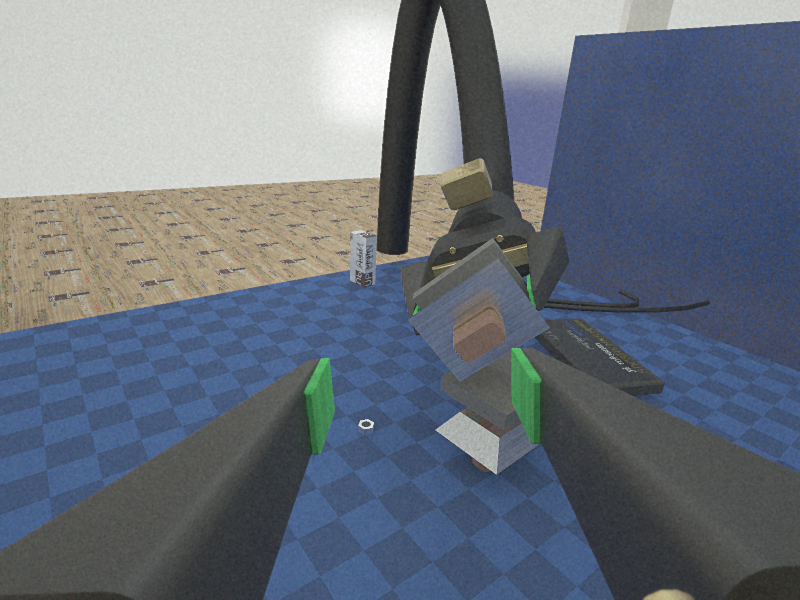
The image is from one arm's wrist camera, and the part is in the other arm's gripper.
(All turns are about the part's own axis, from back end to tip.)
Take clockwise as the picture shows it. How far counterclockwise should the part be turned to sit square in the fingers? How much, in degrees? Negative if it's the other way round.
-20
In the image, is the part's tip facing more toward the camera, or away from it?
toward
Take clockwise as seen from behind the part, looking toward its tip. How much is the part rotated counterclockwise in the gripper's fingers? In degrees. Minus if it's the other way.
-20
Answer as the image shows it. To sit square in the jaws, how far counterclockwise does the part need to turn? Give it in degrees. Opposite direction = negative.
-20
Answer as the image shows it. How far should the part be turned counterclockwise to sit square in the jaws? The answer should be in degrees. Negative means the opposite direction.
-20
